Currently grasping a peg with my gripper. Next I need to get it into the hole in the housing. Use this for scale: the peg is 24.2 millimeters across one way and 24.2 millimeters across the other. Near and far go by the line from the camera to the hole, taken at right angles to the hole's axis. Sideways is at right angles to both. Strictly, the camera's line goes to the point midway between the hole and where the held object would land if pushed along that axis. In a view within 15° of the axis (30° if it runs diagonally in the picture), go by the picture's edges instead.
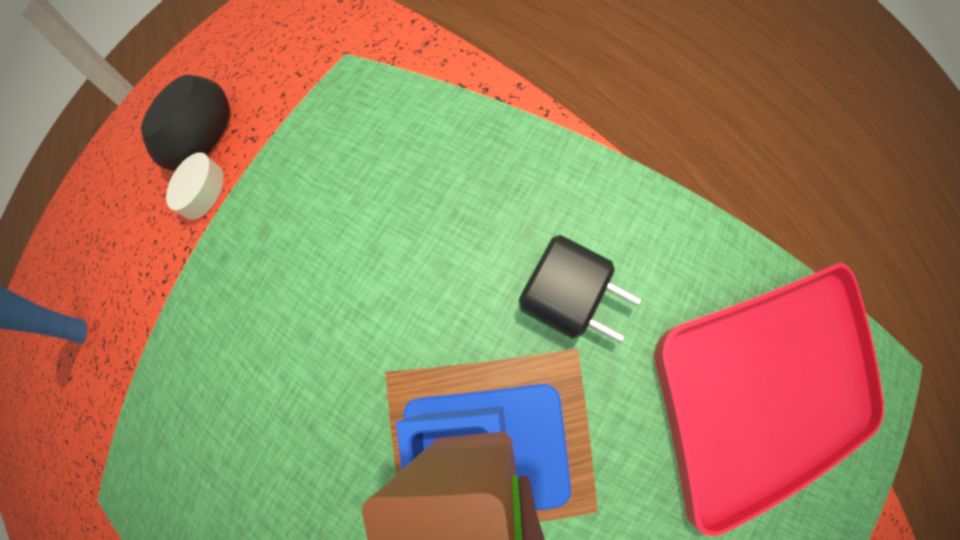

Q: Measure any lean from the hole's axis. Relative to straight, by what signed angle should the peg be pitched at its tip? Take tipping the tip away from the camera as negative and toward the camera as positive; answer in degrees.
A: -3°
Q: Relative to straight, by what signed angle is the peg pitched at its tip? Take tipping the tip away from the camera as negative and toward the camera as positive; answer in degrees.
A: +3°
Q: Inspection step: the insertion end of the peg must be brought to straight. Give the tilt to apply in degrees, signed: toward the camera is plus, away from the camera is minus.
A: -3°
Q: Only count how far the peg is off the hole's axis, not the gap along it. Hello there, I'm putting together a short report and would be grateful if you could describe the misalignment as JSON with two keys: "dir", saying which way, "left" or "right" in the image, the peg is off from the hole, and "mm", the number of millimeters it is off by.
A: {"dir": "right", "mm": 6.6}
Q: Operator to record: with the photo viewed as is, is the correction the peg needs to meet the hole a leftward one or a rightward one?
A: Leftward
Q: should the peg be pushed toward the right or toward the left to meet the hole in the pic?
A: toward the left
